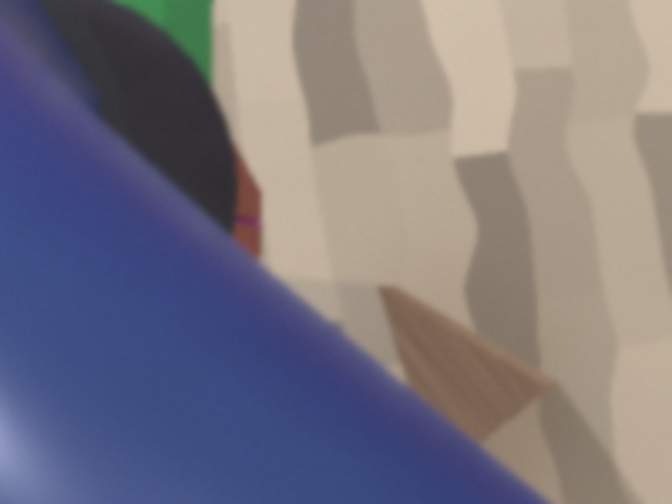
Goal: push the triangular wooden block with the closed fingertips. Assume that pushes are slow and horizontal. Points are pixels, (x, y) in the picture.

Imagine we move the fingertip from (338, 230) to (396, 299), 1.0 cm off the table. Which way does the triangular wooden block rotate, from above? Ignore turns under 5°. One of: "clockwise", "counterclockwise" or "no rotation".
no rotation
